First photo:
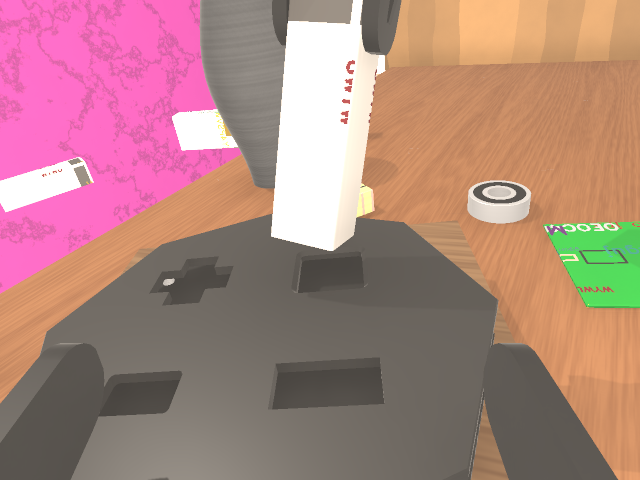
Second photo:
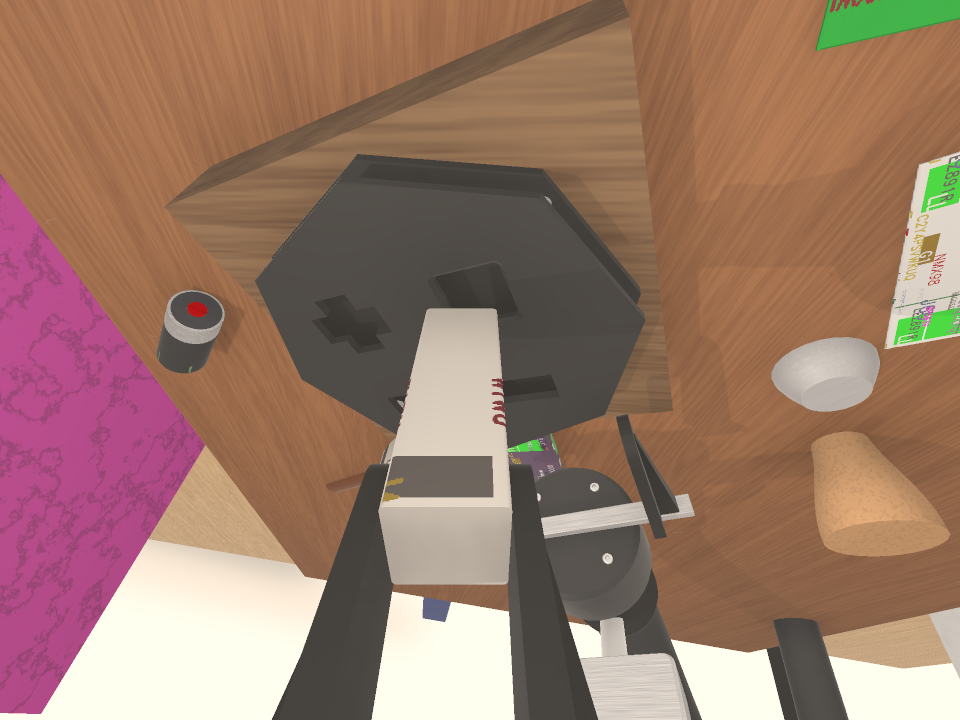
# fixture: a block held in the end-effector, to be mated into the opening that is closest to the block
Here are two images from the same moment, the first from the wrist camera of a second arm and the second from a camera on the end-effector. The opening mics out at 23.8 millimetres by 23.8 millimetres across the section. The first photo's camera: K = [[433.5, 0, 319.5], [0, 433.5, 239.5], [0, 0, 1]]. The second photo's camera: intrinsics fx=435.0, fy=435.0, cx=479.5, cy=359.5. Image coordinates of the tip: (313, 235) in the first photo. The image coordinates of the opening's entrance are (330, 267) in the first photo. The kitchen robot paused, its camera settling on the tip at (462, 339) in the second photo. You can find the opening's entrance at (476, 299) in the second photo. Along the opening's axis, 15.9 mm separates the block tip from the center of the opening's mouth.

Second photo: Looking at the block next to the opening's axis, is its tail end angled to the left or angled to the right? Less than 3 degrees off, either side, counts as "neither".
Right
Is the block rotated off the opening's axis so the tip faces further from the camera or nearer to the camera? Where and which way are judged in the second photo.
Further
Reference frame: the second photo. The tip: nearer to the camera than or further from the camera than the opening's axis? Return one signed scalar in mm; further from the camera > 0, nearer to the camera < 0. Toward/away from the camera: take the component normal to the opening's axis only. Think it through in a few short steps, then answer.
The second photo: tip at (462, 339), opening at (476, 299)
The first photo: tip at (313, 235), opening at (330, 267)
Let g be the gap along the axis, d the offset away from the second photo's camera, and s the offset to the right in the second photo
s ≈ -1.9 mm
In the second photo it looks 13.7 mm out along the axis: 0.67 g + 0.74 d + 0.01 s = 13.7
In the first photo it looks 11.8 mm out along the axis: 0.82 g - 0.46 d - 0.34 s = 11.8
Solving: g = 15.9 mm, d = 4.1 mm
Answer: 4.1
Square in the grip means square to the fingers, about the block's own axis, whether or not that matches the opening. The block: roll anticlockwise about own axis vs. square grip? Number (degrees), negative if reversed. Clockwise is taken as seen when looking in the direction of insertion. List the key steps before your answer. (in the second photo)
Across its tip, its midline runs from (428, 339) to (496, 339)
Square in the fingers, that would run from (428, 339) to (496, 339)
So it's rolled about 0°
Answer: 0
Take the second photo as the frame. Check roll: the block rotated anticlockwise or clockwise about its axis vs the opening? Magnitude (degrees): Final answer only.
Clockwise, 20 degrees
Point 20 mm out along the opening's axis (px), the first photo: (323, 220)
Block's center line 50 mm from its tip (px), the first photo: (331, 81)
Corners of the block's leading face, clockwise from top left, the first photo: (269, 236), (298, 221), (354, 234), (332, 251)
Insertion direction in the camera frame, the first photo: [0.13, 0.85, 0.51]
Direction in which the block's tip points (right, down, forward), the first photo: [-0.11, 0.94, 0.31]
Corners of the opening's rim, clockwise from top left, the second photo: (430, 280), (497, 264), (519, 317), (458, 329)
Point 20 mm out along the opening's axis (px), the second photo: (467, 341)
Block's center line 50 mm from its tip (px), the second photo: (454, 446)
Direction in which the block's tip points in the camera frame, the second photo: [0.00, -0.53, 0.85]
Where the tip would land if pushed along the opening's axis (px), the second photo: (469, 307)
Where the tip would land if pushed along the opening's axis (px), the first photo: (319, 272)
